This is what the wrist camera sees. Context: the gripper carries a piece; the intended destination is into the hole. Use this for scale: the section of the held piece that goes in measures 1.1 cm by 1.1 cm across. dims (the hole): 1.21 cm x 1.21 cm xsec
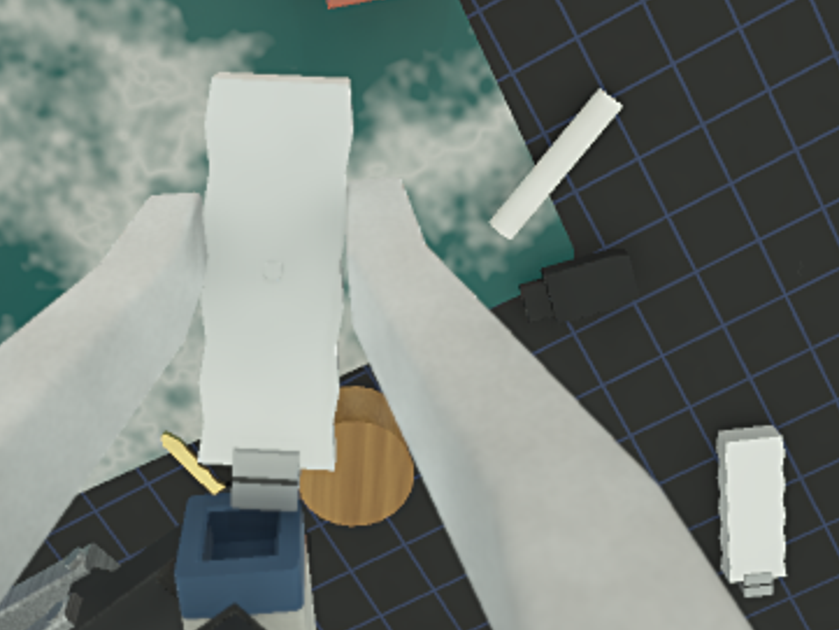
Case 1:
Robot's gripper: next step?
Tilt the piece's tail end 9° left and 6° toward the camera, pivoting on its leading end. Move the piece 5 mm left and 4 mm toward the camera. Then slide it straight in.
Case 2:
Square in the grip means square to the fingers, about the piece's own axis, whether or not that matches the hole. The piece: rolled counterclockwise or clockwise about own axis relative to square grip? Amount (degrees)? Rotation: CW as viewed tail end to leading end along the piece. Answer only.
1° counterclockwise
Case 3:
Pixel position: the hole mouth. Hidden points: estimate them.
[240, 530]
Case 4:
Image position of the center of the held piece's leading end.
[266, 493]
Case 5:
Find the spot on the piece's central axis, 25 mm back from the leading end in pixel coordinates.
[271, 356]
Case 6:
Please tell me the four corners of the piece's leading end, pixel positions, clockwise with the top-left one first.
[239, 475], [298, 478], [295, 511], [233, 508]
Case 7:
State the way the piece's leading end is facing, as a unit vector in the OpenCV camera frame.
[-0.05, 0.98, 0.21]
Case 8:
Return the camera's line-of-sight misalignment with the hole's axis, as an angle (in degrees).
51
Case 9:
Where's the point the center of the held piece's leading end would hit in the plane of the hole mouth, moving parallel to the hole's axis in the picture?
[269, 511]
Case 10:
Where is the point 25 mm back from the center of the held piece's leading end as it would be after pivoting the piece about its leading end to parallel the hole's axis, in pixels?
[250, 366]
